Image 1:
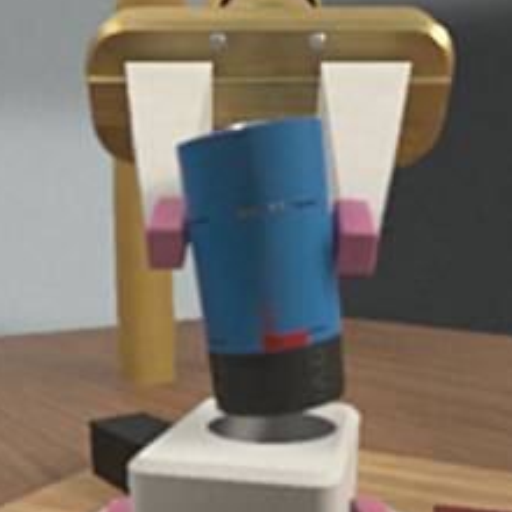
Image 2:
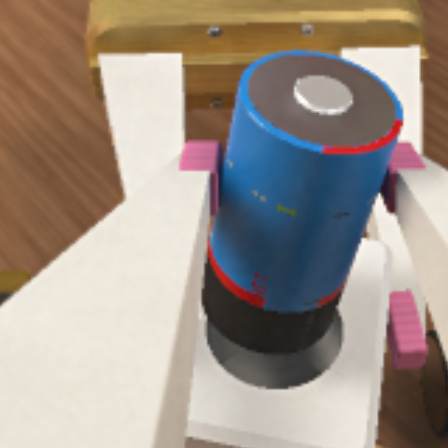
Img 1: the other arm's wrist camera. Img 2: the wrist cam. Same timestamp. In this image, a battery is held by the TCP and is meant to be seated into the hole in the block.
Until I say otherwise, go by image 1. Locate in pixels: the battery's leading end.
(280, 398)
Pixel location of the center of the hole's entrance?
(271, 425)
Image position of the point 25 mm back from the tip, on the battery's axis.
(268, 298)
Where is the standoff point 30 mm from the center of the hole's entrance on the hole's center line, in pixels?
(272, 308)
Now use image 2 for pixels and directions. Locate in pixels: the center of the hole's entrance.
(274, 326)
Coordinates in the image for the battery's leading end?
(267, 297)
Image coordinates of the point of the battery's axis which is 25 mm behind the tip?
(287, 225)
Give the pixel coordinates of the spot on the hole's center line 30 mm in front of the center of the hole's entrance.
(281, 246)
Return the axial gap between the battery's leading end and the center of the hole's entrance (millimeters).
8 mm
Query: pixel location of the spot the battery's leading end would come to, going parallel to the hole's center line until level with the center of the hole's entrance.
(266, 317)
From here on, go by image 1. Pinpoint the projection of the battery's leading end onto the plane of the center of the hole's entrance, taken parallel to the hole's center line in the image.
(279, 428)
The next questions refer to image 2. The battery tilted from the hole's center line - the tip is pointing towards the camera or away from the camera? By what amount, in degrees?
Towards, 3°
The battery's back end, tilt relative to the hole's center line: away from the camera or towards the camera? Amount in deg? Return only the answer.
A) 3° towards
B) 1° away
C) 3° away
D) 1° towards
C
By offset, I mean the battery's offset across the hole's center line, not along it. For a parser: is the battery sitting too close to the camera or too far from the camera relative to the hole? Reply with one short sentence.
It is too far from the camera.
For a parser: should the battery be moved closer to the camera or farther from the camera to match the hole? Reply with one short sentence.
It should be moved closer to the camera.
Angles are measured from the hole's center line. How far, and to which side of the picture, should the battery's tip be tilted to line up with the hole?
7° to the right
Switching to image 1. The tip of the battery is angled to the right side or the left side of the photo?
It is angled to the right side.
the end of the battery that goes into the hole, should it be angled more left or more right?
left
